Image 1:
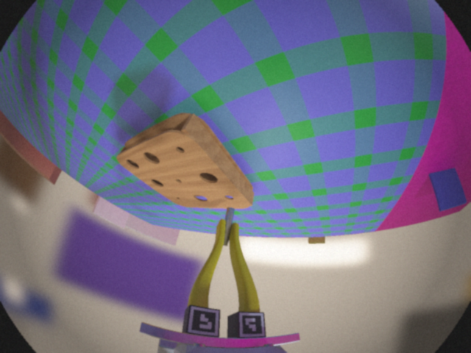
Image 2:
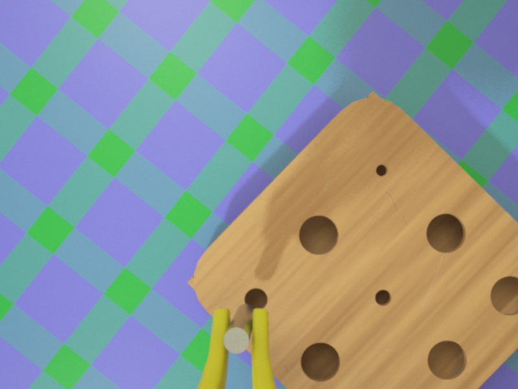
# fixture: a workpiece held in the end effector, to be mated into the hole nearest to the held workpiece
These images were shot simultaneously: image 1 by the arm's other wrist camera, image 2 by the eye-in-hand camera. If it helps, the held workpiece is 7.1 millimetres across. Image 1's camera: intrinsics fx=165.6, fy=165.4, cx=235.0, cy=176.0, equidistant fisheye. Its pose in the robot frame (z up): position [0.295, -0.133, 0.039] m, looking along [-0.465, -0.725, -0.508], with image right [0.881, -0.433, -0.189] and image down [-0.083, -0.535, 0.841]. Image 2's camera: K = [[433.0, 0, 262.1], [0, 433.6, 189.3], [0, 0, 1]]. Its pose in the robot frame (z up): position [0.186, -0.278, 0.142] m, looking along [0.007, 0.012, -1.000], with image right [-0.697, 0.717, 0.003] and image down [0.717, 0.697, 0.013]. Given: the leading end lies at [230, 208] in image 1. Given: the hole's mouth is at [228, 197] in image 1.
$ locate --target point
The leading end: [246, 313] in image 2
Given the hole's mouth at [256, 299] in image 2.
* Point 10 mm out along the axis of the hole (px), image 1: [226, 207]
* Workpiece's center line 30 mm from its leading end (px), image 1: [224, 242]
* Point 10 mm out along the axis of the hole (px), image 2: [255, 307]
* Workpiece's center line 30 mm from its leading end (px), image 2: [237, 337]
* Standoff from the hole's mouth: 1.02 cm
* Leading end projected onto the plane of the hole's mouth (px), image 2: [246, 305]
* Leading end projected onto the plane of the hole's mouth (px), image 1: [233, 198]

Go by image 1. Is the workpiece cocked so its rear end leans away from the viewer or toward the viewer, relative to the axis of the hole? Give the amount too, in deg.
Away, 4.9°

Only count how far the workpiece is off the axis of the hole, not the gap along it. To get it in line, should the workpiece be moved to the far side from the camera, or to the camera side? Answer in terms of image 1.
To the far side from the camera, 1.4 mm.

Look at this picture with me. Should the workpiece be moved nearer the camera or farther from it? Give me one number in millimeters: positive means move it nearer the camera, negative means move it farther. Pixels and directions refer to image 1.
-1.4 mm

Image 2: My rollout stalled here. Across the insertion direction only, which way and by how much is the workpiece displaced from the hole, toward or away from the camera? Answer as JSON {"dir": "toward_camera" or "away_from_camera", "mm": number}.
{"dir": "away_from_camera", "mm": 2.5}

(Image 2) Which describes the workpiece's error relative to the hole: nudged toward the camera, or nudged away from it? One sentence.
It's nudged away from the camera.
